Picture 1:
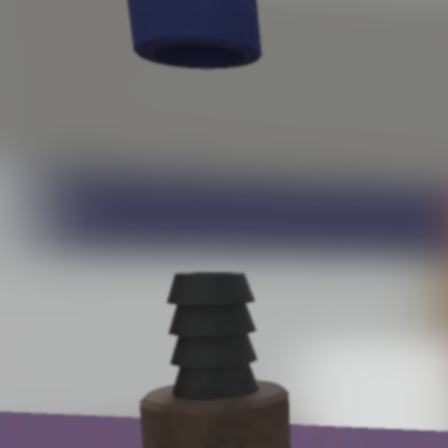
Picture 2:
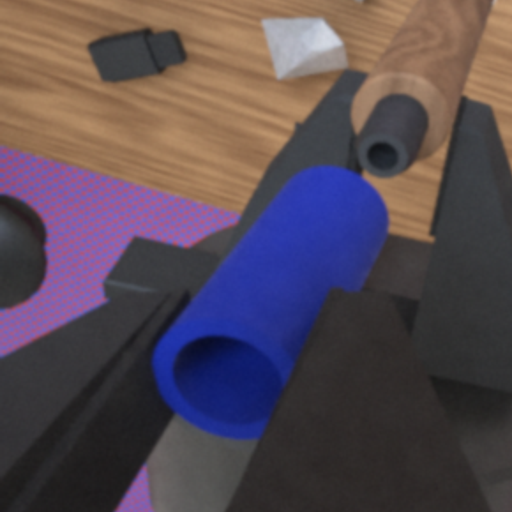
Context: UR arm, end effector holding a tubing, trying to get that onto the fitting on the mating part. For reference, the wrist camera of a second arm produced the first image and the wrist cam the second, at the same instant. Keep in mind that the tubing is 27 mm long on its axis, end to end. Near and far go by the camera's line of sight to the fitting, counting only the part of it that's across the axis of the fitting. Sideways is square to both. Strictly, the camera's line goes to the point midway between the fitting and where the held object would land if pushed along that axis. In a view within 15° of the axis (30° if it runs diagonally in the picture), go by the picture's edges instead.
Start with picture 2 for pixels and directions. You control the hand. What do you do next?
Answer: Swing the tubing's back end 3 degrees right, pivoting on its leading end. Move the tubing 1.9 mm right and 2.9 mm farther from the camera. Then guide it straight on.
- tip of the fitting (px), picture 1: [210, 273]
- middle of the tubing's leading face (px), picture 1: [199, 56]
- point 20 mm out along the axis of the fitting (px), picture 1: [199, 67]
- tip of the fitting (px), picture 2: [382, 156]
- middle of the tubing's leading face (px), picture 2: [334, 214]
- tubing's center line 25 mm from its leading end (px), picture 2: [236, 367]
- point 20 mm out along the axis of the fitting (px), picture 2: [344, 233]
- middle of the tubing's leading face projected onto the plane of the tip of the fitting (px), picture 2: [378, 133]
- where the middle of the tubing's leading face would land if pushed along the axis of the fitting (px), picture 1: [210, 271]

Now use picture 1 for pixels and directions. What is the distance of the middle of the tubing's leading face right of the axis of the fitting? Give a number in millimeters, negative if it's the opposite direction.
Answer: 0.1
